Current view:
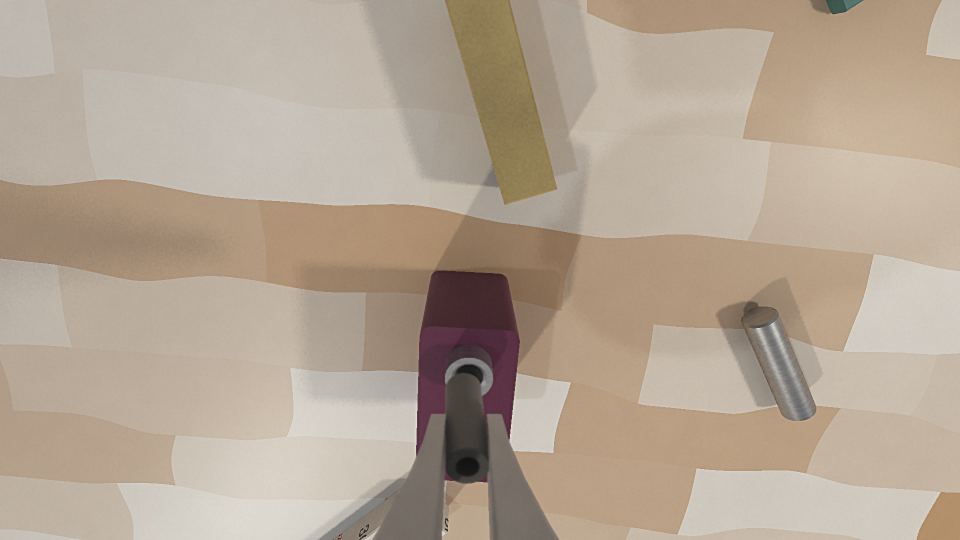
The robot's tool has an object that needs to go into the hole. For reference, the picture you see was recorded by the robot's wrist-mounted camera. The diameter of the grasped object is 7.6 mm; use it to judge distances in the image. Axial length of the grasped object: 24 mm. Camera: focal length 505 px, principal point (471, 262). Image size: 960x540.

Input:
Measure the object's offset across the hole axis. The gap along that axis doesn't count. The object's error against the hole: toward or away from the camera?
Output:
Toward

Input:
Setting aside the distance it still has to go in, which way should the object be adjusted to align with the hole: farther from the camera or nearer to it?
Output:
Farther

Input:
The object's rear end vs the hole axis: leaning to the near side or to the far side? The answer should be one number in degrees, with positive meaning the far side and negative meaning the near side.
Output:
0

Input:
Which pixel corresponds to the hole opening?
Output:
(468, 378)

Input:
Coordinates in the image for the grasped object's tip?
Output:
(463, 388)

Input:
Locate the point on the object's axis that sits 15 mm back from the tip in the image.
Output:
(465, 434)

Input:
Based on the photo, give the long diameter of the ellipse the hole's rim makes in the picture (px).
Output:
29 px

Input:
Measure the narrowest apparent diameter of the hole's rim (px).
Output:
25 px

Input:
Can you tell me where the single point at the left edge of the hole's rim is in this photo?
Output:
(454, 378)

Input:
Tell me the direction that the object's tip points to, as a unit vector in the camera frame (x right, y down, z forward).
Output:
[-0.05, -0.33, 0.94]

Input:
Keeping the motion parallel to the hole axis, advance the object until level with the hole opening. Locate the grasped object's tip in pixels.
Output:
(464, 324)

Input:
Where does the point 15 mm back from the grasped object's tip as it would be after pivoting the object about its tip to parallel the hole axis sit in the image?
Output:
(462, 434)
